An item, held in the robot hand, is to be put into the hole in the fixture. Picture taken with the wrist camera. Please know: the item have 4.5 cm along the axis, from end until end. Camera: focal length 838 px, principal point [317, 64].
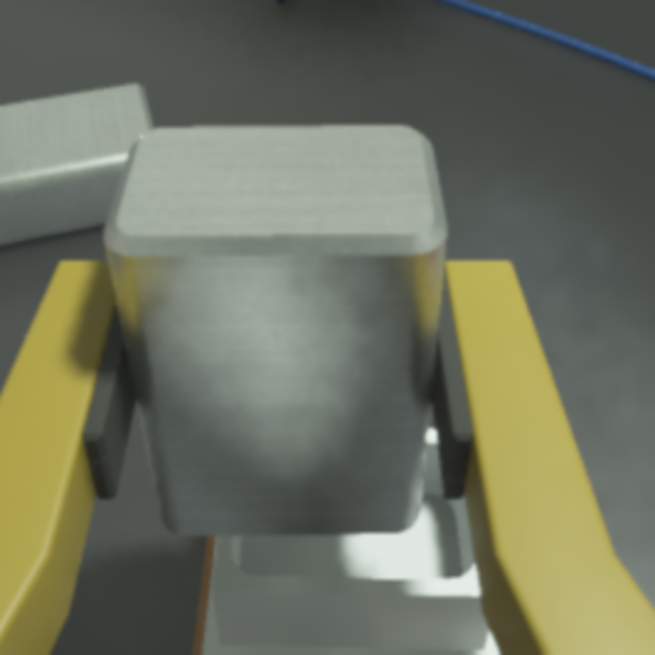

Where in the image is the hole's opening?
[352, 504]

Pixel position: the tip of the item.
[291, 467]

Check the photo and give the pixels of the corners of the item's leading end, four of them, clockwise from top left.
[186, 412], [399, 410], [411, 529], [168, 531]

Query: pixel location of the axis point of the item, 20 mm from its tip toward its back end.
[286, 356]

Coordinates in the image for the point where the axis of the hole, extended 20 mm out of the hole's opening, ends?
[356, 405]

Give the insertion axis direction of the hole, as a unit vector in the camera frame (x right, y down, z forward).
[0.00, 0.85, 0.53]

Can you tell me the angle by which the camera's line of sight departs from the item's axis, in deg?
32

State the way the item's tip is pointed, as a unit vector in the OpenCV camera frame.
[0.01, 0.85, 0.53]

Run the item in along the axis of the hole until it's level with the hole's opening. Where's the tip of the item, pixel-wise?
[293, 515]

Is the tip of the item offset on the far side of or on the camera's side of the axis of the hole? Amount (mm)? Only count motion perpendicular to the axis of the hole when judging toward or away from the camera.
1.5 mm to the camera's side

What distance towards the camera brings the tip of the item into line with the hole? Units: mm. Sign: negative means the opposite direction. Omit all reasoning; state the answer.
-1.5

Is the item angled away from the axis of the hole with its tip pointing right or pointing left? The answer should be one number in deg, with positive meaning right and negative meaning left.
+1
